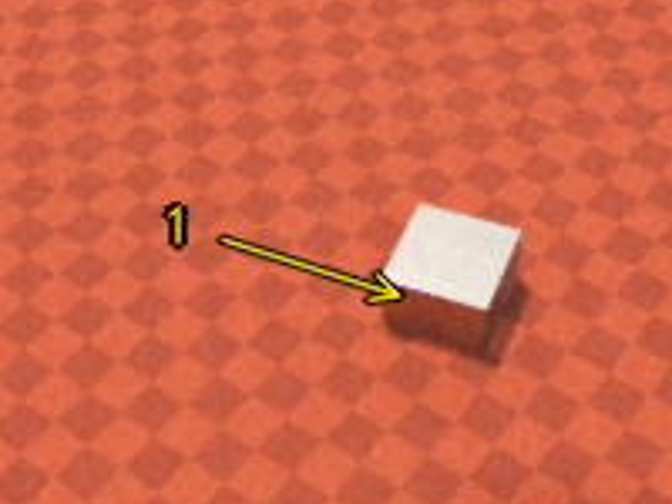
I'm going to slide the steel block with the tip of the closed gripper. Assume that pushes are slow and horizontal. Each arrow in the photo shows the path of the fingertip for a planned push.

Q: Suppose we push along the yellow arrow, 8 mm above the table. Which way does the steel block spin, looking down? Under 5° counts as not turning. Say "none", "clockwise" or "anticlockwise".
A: anticlockwise
